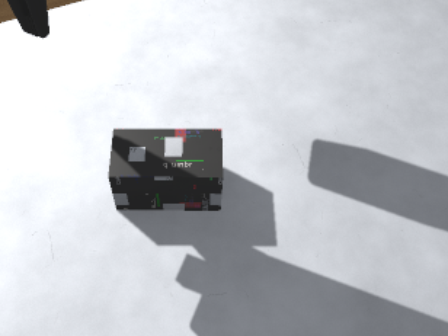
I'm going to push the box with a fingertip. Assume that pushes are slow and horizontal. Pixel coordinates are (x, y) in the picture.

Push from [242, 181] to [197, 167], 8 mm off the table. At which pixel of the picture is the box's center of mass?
[168, 170]

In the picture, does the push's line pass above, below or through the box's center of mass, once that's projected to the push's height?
Above it

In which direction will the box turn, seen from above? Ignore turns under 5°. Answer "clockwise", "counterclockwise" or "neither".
counterclockwise
